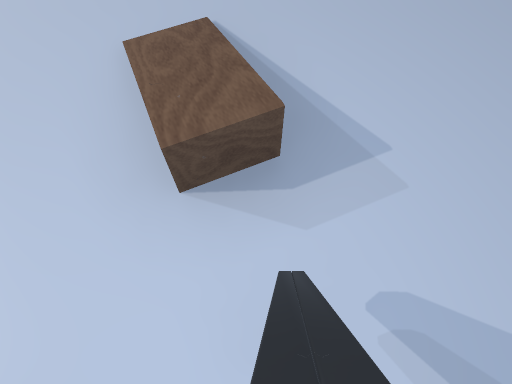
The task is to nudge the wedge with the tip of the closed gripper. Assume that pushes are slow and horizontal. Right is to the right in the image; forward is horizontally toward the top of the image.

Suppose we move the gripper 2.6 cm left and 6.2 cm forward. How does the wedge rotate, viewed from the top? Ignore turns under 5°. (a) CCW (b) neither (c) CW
b

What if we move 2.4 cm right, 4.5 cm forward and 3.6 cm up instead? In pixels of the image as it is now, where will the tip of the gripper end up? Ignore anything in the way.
(383, 83)

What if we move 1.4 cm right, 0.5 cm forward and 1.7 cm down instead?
(327, 278)

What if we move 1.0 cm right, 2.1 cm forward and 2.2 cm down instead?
(309, 239)
